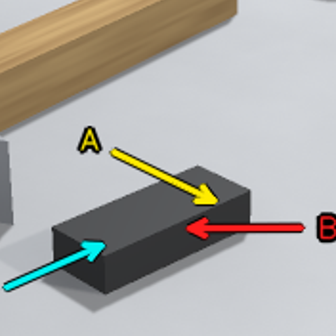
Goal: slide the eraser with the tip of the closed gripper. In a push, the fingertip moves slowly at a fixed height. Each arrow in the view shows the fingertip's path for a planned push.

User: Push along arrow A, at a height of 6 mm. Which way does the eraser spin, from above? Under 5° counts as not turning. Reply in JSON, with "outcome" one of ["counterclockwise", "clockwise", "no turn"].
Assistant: {"outcome": "clockwise"}

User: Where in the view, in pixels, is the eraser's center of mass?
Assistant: [153, 226]

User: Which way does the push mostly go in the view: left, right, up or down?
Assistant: right
